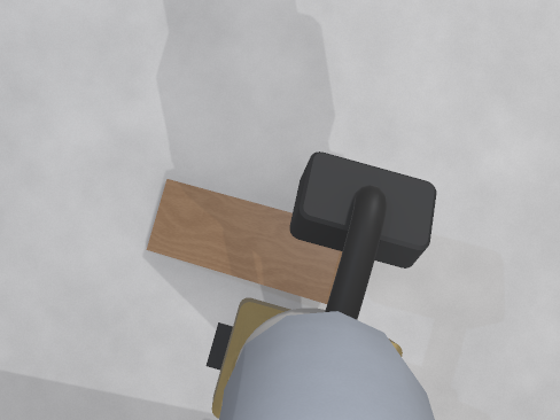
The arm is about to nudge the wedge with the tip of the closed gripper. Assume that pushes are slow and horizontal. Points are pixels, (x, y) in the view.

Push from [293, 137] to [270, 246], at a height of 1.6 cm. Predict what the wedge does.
It slides along with almost no turn.
